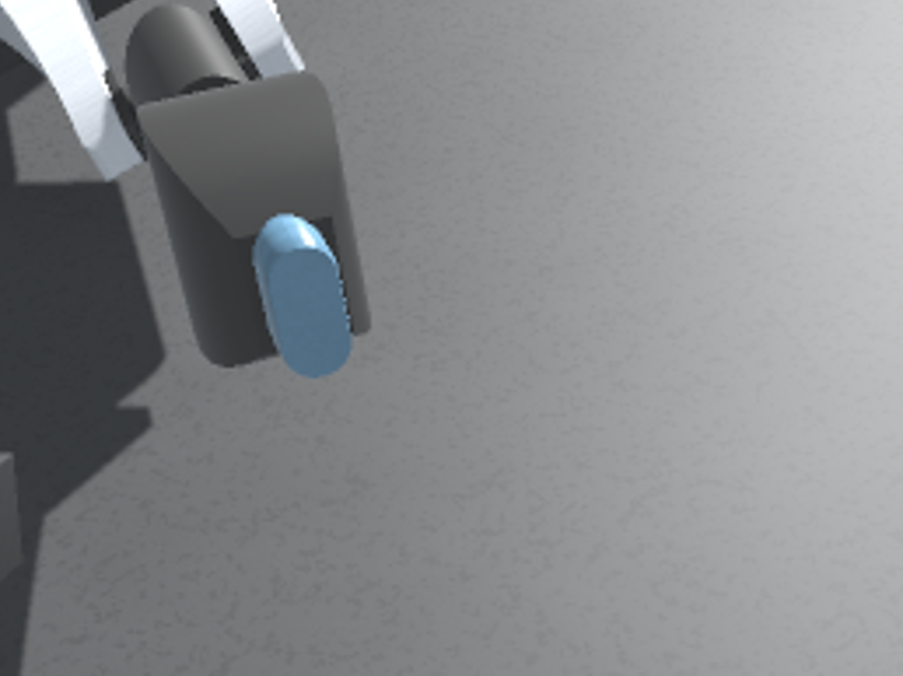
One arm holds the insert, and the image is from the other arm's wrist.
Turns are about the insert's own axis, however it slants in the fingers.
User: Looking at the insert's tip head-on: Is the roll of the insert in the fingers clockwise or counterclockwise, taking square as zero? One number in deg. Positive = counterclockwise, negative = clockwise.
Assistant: -18

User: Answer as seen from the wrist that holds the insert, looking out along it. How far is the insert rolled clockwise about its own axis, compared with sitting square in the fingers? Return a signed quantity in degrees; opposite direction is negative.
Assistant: -18
